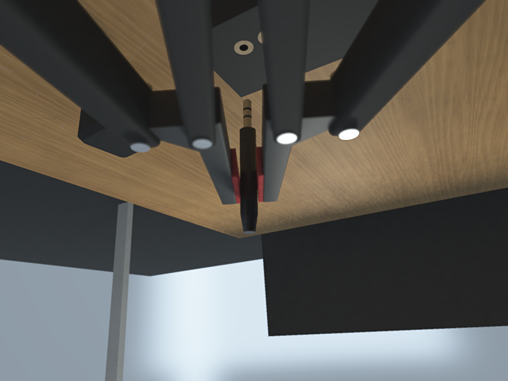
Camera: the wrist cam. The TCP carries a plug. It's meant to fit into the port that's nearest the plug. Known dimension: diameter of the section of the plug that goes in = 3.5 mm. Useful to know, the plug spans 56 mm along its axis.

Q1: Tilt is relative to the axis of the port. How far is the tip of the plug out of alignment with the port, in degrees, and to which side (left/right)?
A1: 2 degrees, right
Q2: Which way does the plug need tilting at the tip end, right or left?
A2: Left
